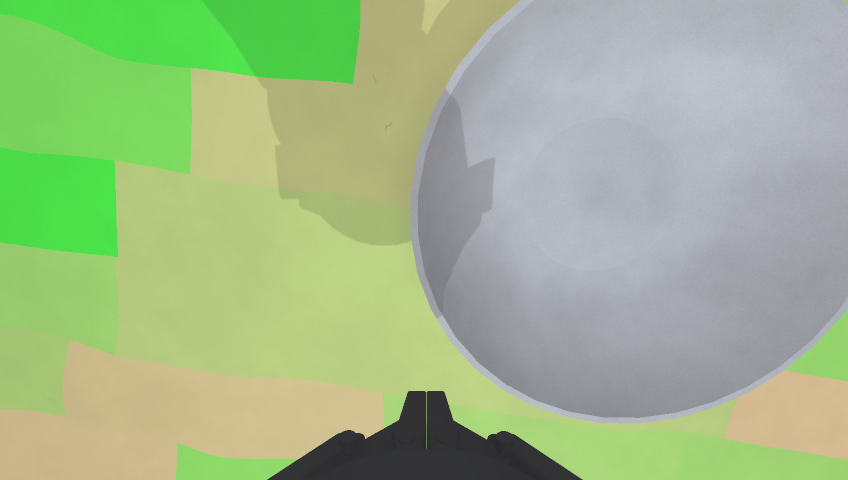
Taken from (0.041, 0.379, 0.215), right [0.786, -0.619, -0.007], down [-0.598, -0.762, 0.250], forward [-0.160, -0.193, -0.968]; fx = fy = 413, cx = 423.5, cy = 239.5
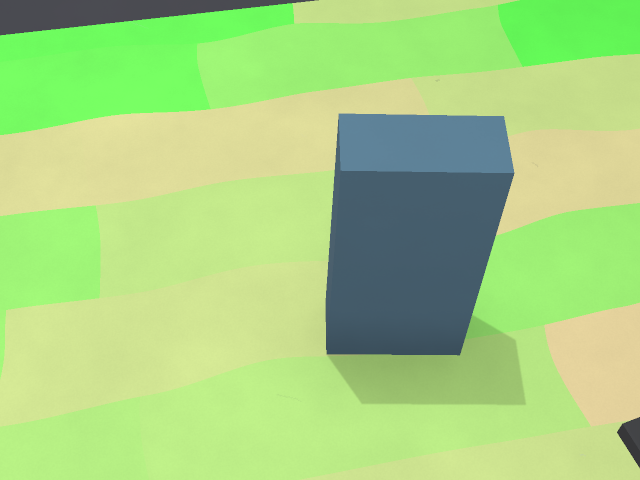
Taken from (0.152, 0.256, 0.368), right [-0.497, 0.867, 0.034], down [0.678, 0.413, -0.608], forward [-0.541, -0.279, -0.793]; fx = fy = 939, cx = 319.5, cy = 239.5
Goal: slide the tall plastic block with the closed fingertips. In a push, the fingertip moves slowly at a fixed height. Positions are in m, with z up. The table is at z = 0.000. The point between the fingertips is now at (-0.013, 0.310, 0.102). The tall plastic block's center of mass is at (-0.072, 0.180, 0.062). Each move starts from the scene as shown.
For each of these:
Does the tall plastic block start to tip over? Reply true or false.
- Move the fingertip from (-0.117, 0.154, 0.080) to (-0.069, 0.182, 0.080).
true
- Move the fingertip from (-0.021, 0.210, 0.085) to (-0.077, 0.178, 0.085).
true
